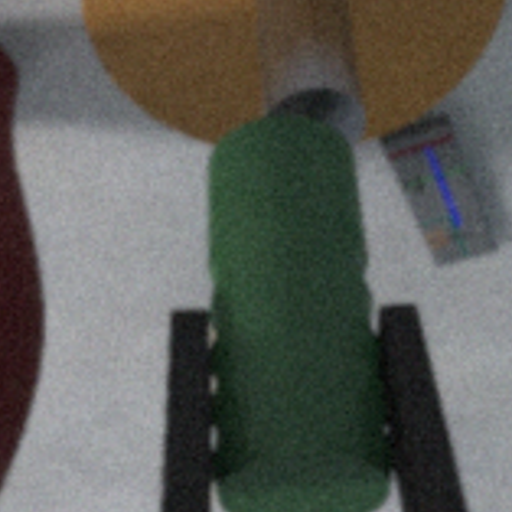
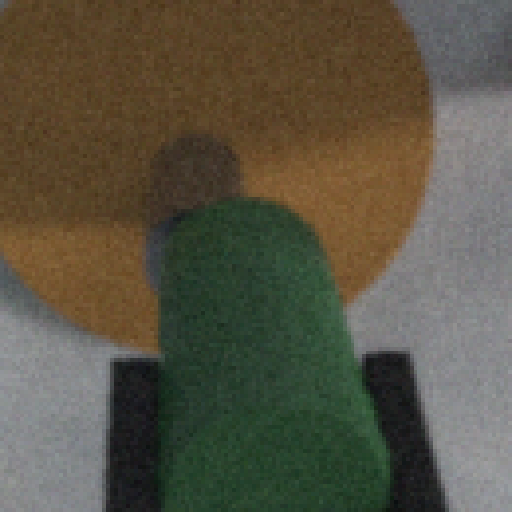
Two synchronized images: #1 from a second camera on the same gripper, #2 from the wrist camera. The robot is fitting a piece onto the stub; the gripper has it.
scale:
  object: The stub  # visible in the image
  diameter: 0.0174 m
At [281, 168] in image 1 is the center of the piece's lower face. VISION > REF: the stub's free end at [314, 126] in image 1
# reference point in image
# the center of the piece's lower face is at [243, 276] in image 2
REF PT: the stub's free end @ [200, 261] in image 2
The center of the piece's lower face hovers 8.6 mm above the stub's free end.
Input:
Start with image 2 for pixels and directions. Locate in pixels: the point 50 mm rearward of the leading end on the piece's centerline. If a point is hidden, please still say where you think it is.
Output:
[269, 459]
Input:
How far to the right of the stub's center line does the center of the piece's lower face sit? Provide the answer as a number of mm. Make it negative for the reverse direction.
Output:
6.2
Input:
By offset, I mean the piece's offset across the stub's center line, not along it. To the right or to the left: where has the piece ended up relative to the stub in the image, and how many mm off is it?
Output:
To the right, 6.2 mm
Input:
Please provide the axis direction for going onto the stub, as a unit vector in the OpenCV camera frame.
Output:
[-0.01, -0.40, 0.92]
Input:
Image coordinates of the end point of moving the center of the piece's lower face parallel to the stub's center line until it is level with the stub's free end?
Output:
[240, 253]
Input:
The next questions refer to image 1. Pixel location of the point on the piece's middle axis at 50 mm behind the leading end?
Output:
[300, 438]
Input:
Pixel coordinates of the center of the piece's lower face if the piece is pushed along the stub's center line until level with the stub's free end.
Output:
[278, 131]
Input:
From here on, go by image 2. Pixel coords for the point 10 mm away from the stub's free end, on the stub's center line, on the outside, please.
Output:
[201, 287]
